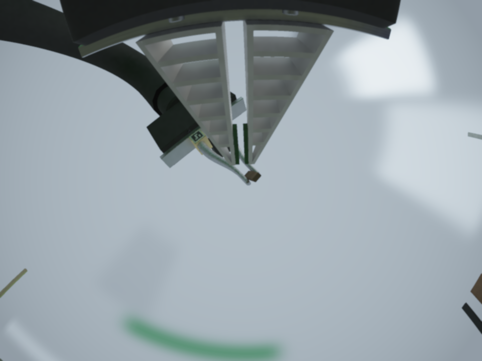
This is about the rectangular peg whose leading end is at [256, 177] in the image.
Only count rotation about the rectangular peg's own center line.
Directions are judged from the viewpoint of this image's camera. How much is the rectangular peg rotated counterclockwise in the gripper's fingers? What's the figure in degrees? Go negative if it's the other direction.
+10
